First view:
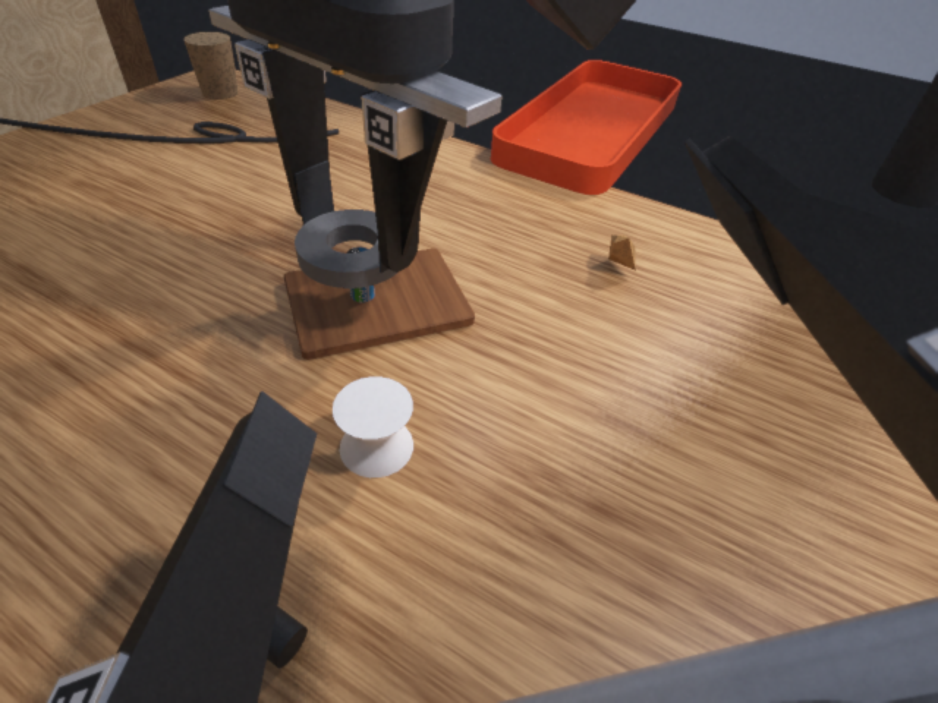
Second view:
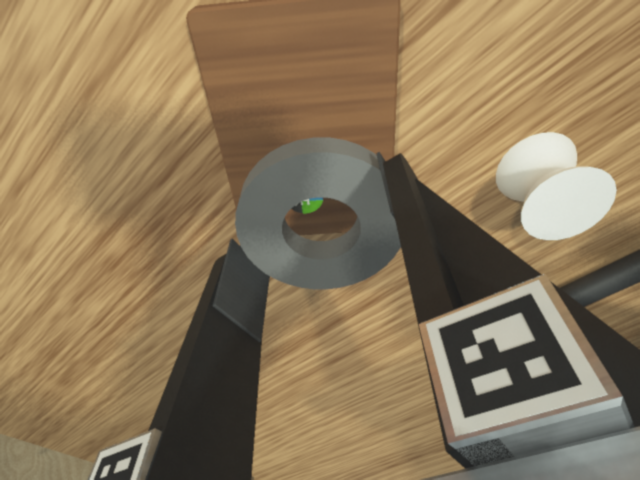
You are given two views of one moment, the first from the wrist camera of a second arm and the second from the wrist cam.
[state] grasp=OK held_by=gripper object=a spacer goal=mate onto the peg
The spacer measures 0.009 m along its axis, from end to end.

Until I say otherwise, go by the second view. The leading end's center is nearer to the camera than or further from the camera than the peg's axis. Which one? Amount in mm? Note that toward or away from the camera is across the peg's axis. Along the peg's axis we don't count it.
Further, 3 mm
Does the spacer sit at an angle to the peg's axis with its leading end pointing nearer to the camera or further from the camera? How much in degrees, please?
0°
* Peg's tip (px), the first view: (358, 254)
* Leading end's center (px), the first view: (353, 254)
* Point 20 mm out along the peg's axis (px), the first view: (355, 217)
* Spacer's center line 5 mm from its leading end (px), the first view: (352, 245)
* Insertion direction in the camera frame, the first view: [-0.06, 0.71, 0.70]
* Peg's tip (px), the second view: (304, 197)
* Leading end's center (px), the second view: (321, 212)
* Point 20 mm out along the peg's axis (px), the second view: (302, 237)
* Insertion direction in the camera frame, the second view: [0.00, -0.64, 0.77]
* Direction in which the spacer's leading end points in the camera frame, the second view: [0.00, -0.64, 0.77]
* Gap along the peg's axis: 4 mm
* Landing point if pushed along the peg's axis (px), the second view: (320, 205)
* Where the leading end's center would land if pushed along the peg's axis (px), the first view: (354, 261)
